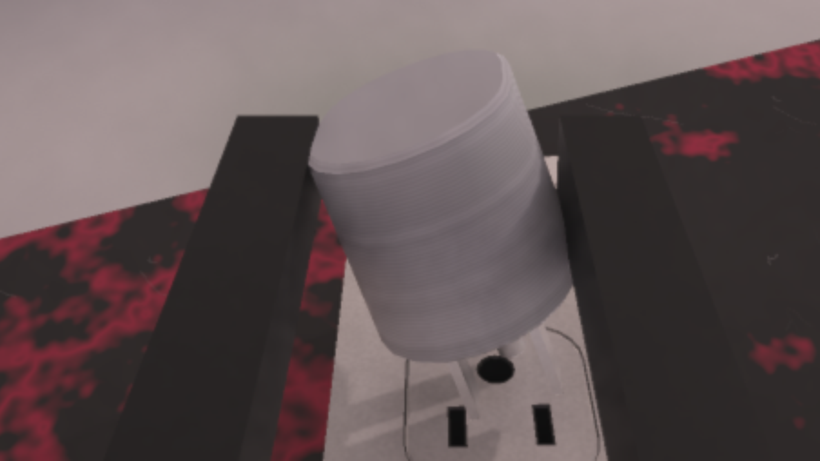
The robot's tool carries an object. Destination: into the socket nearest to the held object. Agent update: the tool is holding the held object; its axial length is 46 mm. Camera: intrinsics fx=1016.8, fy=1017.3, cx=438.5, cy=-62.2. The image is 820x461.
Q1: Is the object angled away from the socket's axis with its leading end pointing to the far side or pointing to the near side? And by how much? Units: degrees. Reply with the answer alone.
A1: 9° to the near side

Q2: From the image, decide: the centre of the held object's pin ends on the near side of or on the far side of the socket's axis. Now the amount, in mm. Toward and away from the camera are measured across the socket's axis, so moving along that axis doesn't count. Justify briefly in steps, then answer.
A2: Leading end at x=515, y=373, socket at x=498, y=398
Gap along the axis ≈ 3.3 mm
Pushed straight in, it lands at x=515, y=390
Its miss has a component of 8.7 px to the far side
Scale that way ≈ 5.05 px/mm
Offset = 8.7 / 5.05 = 1.7 mm
=> 1.7 mm to the far side

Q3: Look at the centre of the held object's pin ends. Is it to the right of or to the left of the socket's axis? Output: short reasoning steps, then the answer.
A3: Leading end at x=515, y=373, socket at x=498, y=398
Gap along the axis ≈ 3.3 mm
Pushed straight in, it lands at x=515, y=390
Its miss has a component of 16.8 px right
Scale that way ≈ 6.57 px/mm
Offset = 16.8 / 6.57 = 2.6 mm
=> right

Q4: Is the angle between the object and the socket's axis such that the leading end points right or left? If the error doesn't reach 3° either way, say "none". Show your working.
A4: Leading end at x=515, y=373
30 mm back along its center line: x=446, y=200
If it were straight, that would be at x=516, y=207
The difference has a component of 70.8 px left
At about 6.93 px/mm, that's 70.8 / 6.93 = 10.2 mm
Its rear end leans asin(10.2 / 30) = 20° that way, so its leading end points right
=> right
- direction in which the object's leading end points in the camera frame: [0.35, 0.92, 0.17]
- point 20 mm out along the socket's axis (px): x=498, y=291
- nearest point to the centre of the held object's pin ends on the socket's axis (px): x=498, y=381
